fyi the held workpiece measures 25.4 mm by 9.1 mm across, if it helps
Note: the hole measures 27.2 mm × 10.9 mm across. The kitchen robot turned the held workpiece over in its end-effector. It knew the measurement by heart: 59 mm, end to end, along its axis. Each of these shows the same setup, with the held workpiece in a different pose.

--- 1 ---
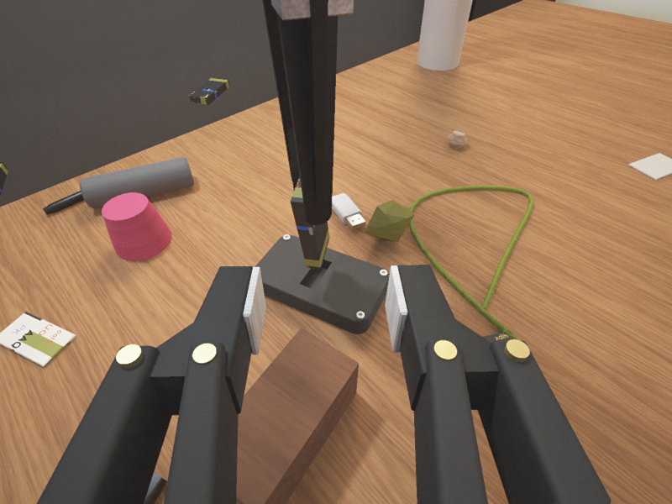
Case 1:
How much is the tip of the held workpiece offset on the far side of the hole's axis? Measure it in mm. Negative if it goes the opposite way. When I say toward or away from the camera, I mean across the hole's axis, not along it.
-4.6
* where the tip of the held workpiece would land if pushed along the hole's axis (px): (320,277)
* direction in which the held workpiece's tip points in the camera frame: [0.08, 0.59, 0.80]

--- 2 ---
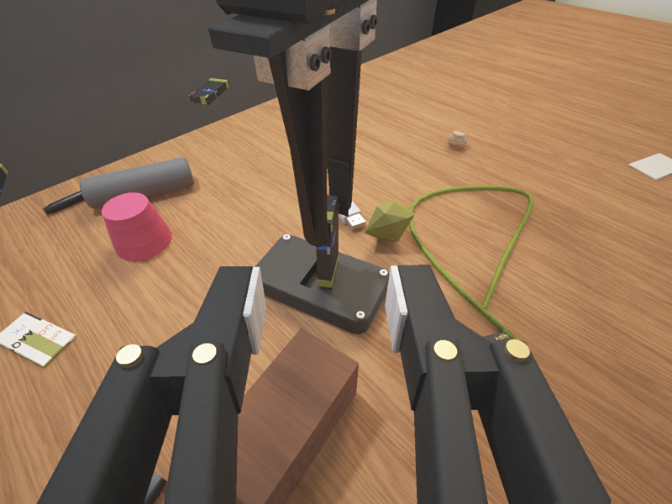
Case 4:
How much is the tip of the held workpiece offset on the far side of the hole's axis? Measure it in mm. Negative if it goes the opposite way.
-3.1
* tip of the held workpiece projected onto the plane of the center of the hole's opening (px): (328,275)
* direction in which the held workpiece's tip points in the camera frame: [0.00, 0.70, 0.71]

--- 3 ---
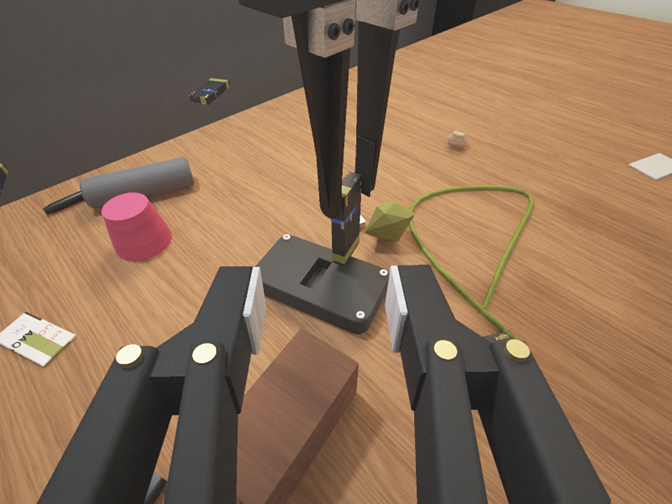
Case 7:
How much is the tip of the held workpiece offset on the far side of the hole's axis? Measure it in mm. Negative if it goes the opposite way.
13.2
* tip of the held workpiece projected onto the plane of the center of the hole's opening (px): (346,258)
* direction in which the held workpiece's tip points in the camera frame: [0.01, 0.70, 0.71]

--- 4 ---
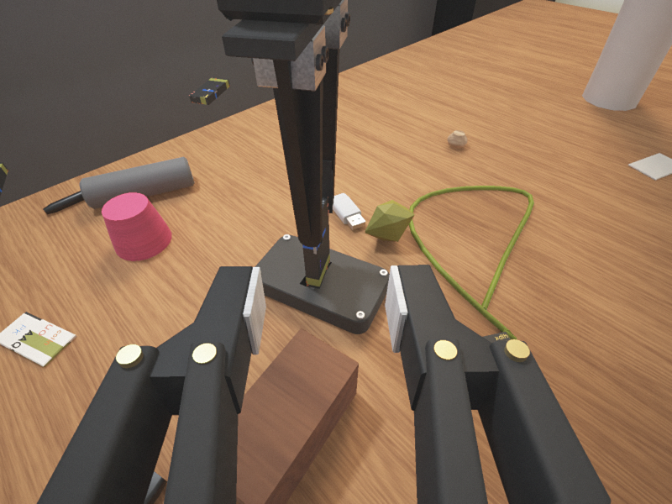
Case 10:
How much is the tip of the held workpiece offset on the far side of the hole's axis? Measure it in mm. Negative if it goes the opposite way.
-1.2
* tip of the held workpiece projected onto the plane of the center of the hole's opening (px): (318,273)
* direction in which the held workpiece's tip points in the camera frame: [0.01, 0.69, 0.73]

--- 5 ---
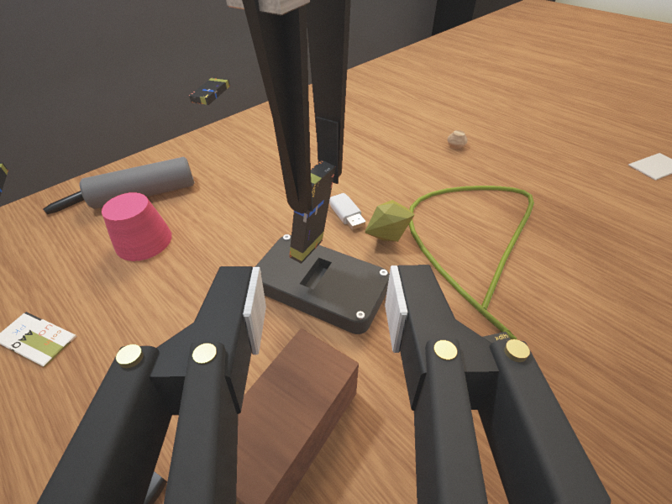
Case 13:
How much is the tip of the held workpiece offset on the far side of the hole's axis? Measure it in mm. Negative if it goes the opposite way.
-0.4
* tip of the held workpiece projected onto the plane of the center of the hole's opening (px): (308,273)
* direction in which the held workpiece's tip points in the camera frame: [-0.16, 0.69, 0.70]

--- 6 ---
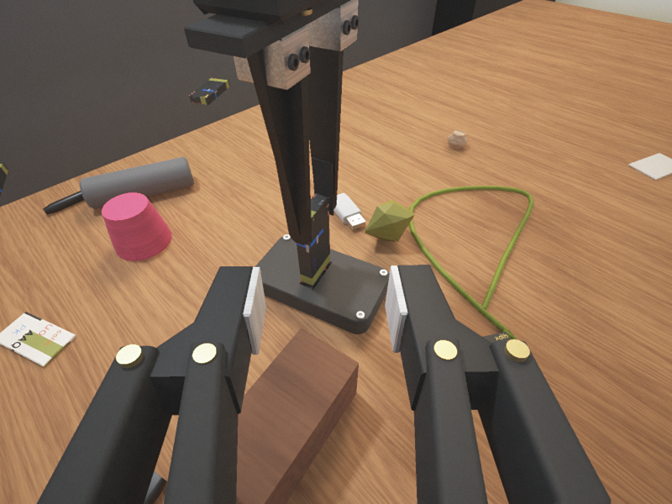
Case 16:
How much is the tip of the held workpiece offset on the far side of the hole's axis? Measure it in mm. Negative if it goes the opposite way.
0.0
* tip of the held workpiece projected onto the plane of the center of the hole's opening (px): (316,272)
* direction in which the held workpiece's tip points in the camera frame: [0.01, 0.69, 0.73]

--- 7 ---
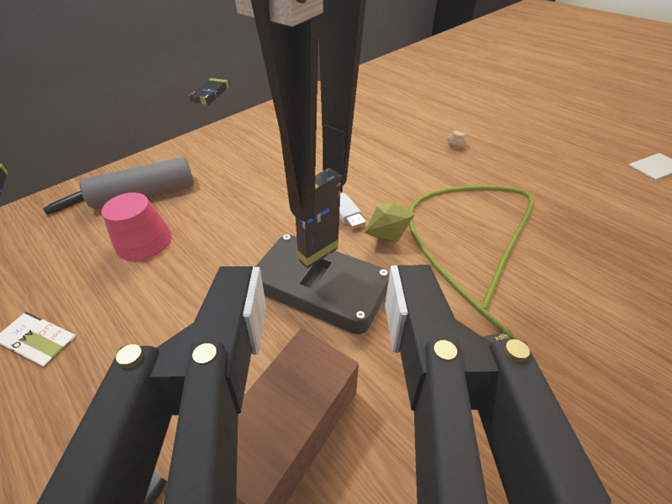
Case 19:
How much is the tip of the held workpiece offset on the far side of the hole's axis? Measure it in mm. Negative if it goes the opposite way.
-4.8
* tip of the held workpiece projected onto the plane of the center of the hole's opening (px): (319,277)
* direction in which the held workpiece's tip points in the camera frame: [-0.03, 0.67, 0.74]
